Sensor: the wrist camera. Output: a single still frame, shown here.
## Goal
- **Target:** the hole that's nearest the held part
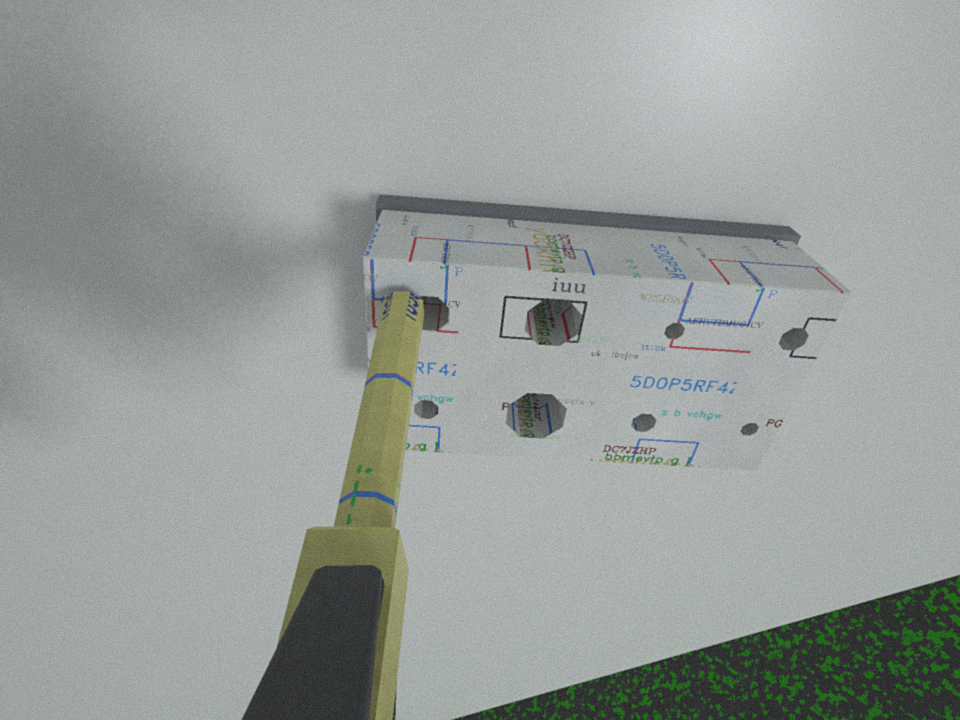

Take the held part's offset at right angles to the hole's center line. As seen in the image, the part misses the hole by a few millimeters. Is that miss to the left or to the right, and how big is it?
To the left, 6.2 mm

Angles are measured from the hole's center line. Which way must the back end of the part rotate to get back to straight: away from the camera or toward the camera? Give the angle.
Toward the camera, 10°

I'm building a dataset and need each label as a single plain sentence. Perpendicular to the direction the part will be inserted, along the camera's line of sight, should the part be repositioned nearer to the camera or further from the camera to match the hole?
It should be repositioned further from the camera.
